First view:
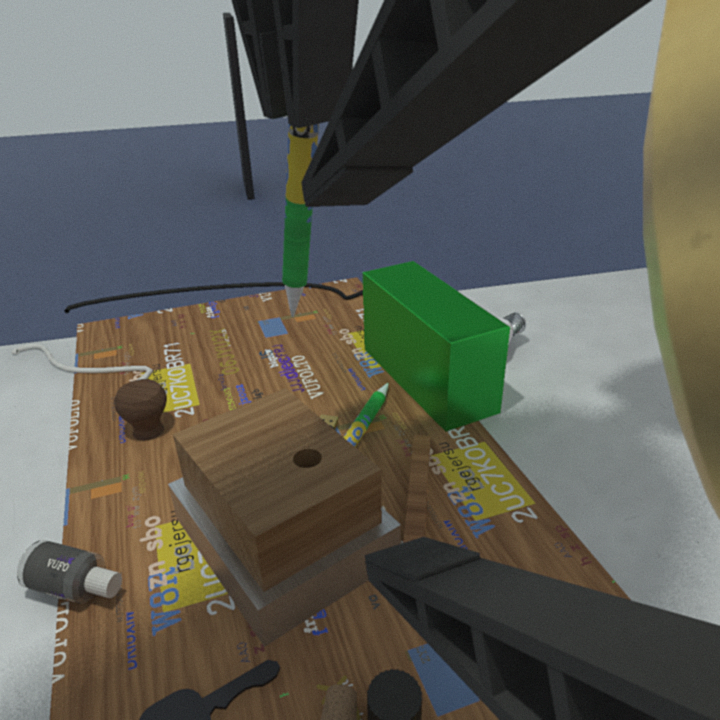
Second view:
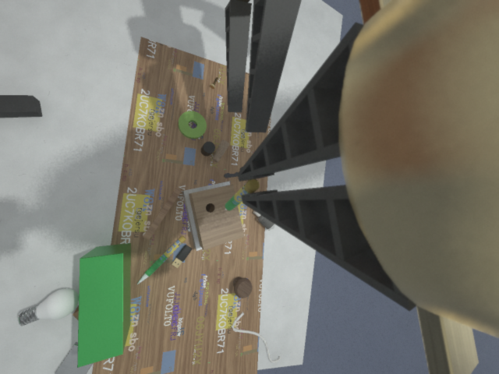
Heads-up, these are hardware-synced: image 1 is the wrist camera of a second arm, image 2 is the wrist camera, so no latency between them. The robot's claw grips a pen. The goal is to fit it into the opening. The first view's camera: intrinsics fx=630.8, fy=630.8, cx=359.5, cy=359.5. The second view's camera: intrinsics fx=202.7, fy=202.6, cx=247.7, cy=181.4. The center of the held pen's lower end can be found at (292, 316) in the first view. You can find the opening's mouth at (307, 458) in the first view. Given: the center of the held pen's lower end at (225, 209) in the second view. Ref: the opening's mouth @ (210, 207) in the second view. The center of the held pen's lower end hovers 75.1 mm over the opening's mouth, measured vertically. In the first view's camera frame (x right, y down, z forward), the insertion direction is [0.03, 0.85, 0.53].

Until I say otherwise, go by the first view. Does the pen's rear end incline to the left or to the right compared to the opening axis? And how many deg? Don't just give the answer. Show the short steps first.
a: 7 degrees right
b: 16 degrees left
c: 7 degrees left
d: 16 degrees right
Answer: Leading end at (292, 316)
50 mm back along its center line: (299, 206)
If it were straight, that would be at (281, 194)
The difference has a component of 16.1 px to the right
At about 2.81 px/mm, that's 16.1 / 2.81 = 5.7 mm
Its rear end leans asin(5.7 / 50) = 7° that way, so its leading end points to the left
So: a
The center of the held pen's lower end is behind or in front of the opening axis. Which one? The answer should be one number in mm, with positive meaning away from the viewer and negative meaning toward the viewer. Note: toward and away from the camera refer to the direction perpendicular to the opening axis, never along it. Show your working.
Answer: The first view: leading end at (292, 316), opening at (307, 458)
The second view: leading end at (225, 209), opening at (210, 207)
Let g be the gap along the axis, d the offset away from the first view's camera, and s the offset to the right in the first view
s ≈ -0.8 mm
In the first view it looks 57.1 mm out along the axis: 0.76 g + 0.65 d = 57.1
In the second view it looks -0.3 mm across the axis (down is positive): 0.99 d - 0.14 s = -0.3
Solving: g = 75.5 mm, d = -0.4 mm
So: -0.4
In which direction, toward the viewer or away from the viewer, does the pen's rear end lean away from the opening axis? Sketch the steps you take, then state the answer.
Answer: If it were straight, the pen would be seen about 63° from end-on
It's seen about 50° from end-on
Its rear end leans 63 - 50 = 13° toward the viewer, so its leading end points away from the viewer
So: Toward
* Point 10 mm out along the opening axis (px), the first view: (305, 441)
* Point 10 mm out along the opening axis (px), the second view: (211, 208)
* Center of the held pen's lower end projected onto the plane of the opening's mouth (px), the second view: (210, 207)
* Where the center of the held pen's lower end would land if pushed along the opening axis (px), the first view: (305, 458)
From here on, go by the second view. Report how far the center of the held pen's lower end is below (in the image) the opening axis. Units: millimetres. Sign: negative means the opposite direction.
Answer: -0.1
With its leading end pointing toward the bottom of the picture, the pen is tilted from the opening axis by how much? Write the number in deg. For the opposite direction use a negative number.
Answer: +14
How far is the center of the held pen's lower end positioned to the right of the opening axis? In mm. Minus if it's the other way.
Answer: +0.9
